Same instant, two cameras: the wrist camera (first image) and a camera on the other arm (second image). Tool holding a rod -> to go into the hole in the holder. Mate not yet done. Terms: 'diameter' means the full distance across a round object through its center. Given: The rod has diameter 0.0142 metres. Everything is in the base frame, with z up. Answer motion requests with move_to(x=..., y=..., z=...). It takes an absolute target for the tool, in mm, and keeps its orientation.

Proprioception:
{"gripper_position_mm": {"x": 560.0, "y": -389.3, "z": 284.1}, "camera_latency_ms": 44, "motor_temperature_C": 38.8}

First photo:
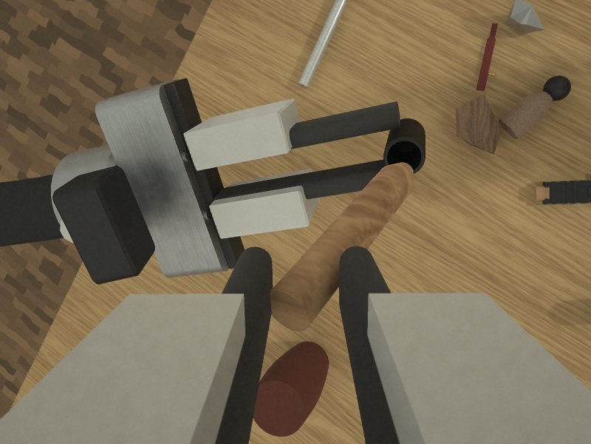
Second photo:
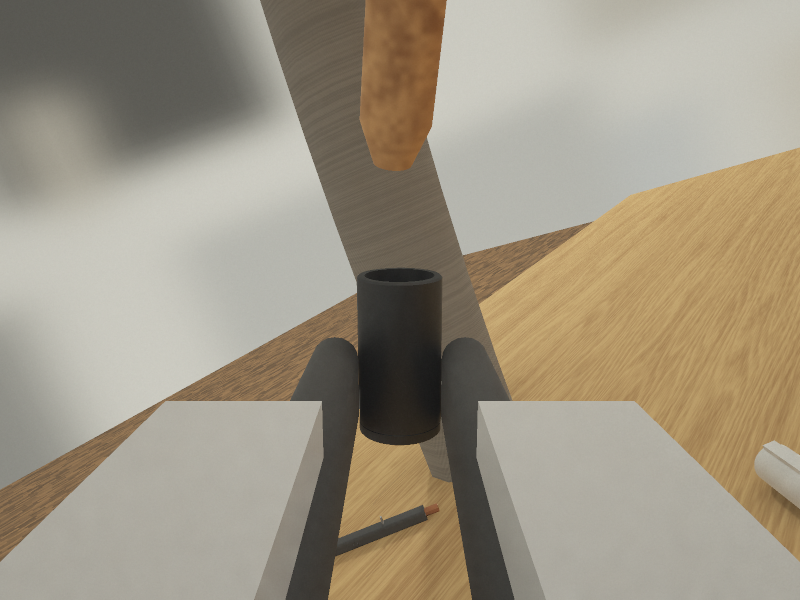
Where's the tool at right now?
{"x": 560.0, "y": -389.3, "z": 284.1}
